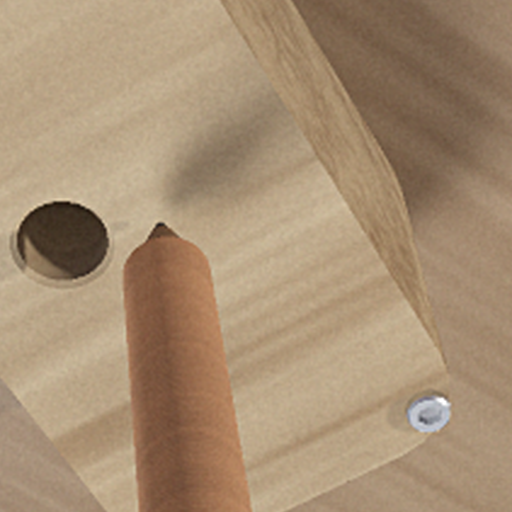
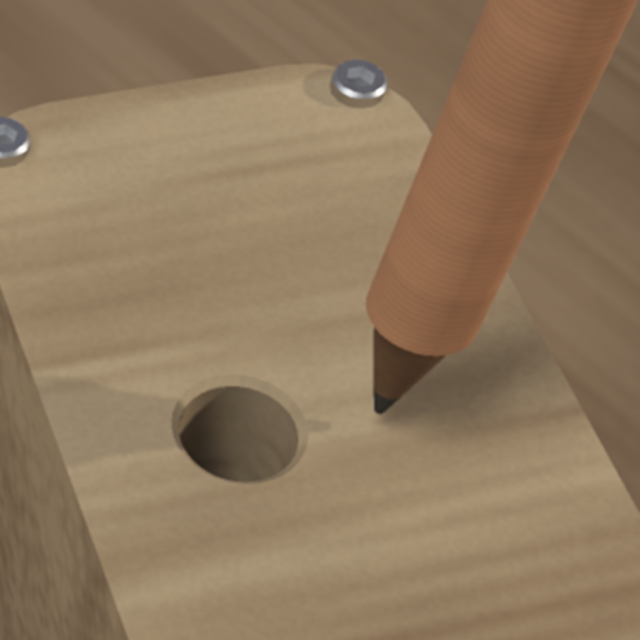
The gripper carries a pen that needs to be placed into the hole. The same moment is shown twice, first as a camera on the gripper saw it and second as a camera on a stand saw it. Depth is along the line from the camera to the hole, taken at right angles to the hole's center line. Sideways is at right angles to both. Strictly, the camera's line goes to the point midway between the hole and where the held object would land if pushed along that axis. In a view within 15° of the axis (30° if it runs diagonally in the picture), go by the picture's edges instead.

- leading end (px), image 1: [160, 225]
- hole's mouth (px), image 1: [62, 244]
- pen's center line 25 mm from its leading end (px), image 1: [172, 322]
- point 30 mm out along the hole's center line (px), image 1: [49, 380]
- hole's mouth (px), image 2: [239, 428]
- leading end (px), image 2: [379, 410]
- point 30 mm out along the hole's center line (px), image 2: [297, 218]
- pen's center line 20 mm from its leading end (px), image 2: [443, 266]
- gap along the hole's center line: 2.6 mm
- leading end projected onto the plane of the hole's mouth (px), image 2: [373, 426]
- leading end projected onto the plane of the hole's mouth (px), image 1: [160, 215]

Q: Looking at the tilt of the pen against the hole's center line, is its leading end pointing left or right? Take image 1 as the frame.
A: left

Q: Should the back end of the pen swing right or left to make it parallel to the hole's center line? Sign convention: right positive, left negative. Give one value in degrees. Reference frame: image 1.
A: -3

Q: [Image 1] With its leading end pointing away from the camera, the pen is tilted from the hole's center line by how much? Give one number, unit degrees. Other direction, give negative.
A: 4

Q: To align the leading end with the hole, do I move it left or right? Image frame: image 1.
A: left

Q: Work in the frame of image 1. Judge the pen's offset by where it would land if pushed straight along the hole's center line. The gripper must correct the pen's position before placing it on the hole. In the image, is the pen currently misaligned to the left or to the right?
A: To the right

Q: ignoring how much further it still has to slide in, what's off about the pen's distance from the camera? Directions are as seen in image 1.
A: it's too close
